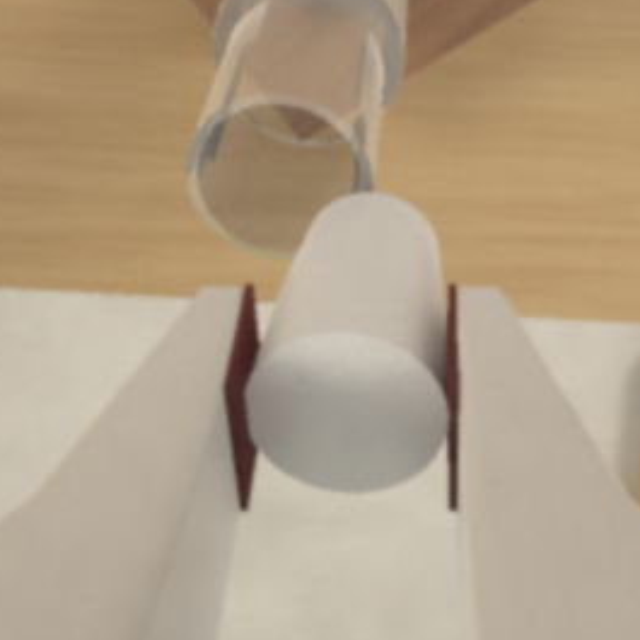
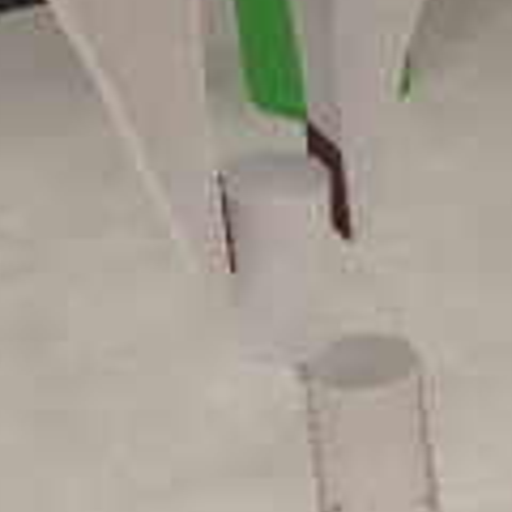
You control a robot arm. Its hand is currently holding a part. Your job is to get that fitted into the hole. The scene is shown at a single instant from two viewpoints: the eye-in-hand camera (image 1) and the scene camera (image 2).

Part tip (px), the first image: [372, 251]
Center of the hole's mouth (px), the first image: [279, 181]
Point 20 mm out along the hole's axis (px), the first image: [261, 261]
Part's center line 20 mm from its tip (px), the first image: [358, 335]
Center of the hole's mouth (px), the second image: [361, 361]
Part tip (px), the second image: [283, 342]
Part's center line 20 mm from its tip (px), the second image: [275, 251]
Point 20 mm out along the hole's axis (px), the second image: [350, 271]
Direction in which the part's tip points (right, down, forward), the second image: [-0.03, 0.84, 0.55]
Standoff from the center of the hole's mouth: 4 mm
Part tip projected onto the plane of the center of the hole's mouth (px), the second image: [286, 359]
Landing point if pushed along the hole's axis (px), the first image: [373, 237]
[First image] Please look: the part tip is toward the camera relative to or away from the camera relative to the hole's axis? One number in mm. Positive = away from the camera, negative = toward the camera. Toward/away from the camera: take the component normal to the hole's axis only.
+6
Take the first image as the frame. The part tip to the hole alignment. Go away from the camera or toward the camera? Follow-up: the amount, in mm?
Toward, 6 mm
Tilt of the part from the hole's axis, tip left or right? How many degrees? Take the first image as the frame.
Right, 2°
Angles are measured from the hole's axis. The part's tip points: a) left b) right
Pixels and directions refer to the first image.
b
